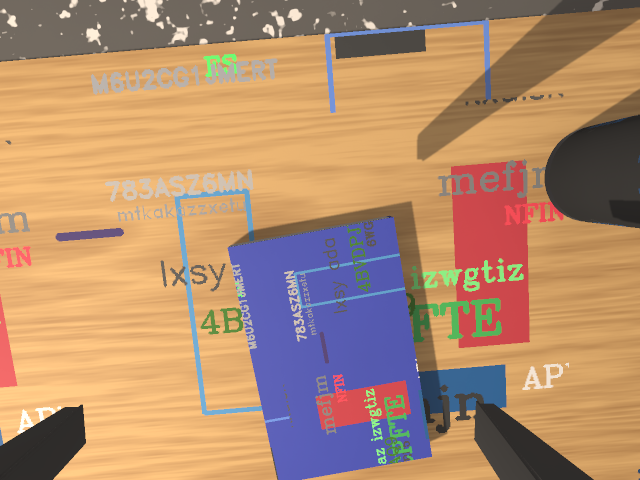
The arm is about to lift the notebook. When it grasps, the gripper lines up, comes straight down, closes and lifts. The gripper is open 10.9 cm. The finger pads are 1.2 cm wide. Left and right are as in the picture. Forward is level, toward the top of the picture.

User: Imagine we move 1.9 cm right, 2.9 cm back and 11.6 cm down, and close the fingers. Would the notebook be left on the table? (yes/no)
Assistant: no

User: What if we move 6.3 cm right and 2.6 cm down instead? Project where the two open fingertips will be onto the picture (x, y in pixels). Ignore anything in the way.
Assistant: [313, 379] and [627, 376]

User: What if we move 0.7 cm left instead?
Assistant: [59, 423] and [449, 420]

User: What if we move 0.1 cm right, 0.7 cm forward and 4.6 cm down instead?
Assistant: [154, 339] and [432, 337]

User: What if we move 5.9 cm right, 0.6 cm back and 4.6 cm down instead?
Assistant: [302, 369] and [576, 367]
